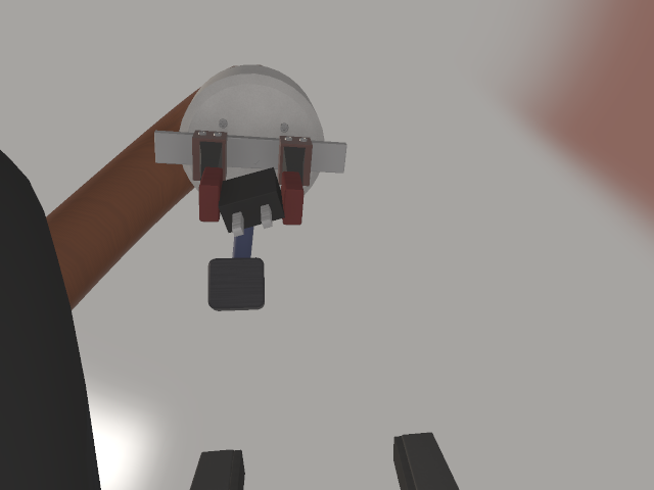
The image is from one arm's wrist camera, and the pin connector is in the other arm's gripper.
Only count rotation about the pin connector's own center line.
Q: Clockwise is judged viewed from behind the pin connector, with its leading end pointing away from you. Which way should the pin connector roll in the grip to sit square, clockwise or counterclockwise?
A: counterclockwise
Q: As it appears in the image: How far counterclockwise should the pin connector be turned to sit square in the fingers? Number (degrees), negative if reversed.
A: -19.2
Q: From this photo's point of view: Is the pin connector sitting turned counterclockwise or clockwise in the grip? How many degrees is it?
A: counterclockwise, 19.2 degrees
